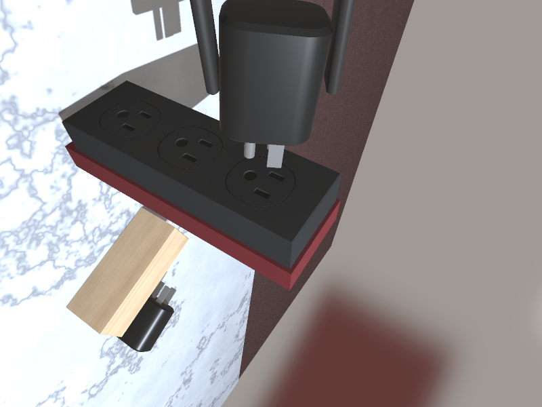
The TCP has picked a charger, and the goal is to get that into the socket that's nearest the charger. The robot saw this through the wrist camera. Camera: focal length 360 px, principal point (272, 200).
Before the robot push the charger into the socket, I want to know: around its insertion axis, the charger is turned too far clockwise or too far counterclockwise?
Too far counterclockwise

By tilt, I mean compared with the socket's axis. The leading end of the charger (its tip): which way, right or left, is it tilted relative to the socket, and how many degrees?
Left, 5°

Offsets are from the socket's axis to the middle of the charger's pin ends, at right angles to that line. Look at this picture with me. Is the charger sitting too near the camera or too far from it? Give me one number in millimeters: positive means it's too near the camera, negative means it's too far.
-1.4 mm

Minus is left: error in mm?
1.1 mm

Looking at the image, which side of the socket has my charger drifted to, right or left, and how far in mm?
Right, 1.1 mm

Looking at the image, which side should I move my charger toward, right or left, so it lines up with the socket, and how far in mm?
Left, 1.1 mm

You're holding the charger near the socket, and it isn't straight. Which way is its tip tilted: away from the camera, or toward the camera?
toward

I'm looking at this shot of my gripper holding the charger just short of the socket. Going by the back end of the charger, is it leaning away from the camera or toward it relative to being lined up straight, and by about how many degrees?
Away from the camera, 5°

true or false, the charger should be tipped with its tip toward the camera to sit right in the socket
false
